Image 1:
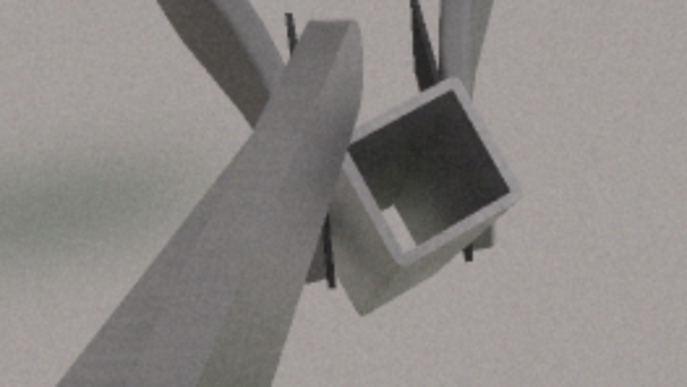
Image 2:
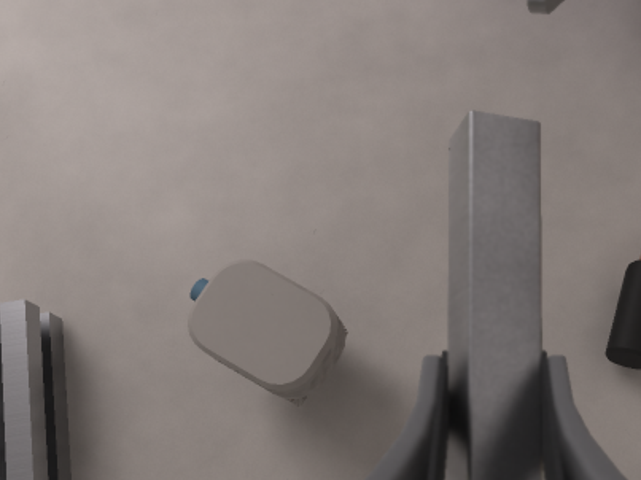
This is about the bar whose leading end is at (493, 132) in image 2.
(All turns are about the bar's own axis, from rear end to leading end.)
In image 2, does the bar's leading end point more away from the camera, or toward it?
Away

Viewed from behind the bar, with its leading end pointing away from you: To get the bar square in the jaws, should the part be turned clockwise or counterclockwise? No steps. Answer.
Counterclockwise

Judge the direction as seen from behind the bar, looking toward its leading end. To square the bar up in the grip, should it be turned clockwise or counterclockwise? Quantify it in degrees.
Counterclockwise, 19.5°
